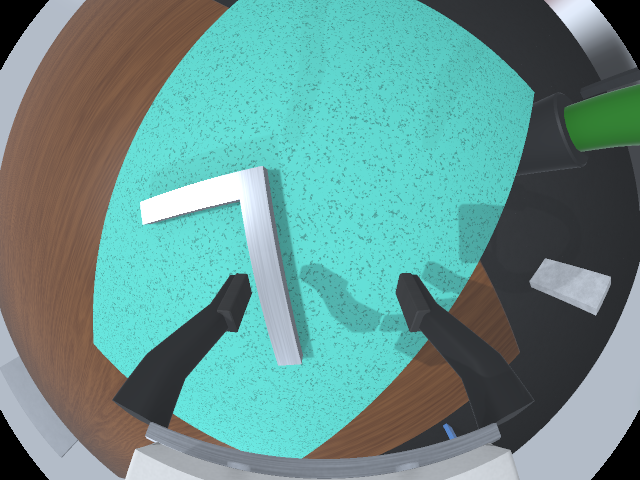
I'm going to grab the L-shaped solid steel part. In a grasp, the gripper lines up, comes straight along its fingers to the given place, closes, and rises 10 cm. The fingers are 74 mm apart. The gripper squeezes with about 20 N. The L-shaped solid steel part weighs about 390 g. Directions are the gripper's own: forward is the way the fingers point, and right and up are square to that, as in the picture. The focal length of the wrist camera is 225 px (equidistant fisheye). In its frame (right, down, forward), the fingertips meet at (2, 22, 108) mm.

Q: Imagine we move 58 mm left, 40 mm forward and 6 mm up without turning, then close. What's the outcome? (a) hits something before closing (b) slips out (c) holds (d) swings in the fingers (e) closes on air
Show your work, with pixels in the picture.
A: Open fingertips: (189, 238) and (289, 237)
Their height above the table: 8 mm
Way in: clear.
The fingers overlap it by 6 mm from their tips.
Width at the pads: 19 mm
Once gripped, the pads press on it about 5° from head-on.
Weight: about 390 g
Center of mass: (234, 244)
The pads can hold that.
Answer: c

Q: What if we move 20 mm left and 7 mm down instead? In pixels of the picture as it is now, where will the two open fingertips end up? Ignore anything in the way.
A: (219, 291) and (357, 295)

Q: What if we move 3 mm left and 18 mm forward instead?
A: (254, 264) and (384, 264)

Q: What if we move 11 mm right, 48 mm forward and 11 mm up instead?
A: (283, 225) and (394, 225)
